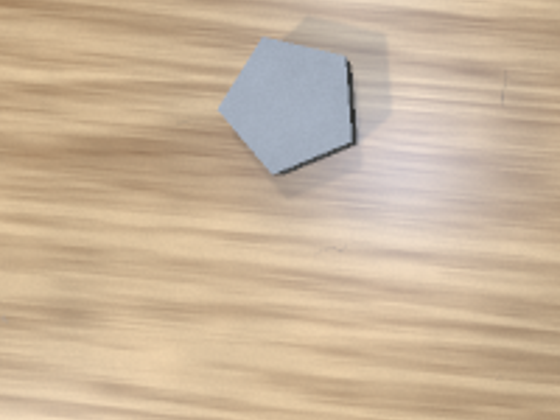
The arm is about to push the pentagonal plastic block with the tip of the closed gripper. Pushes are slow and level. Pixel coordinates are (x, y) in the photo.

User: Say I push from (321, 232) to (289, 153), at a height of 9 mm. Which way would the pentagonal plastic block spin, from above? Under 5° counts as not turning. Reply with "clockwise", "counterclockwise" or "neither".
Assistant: clockwise
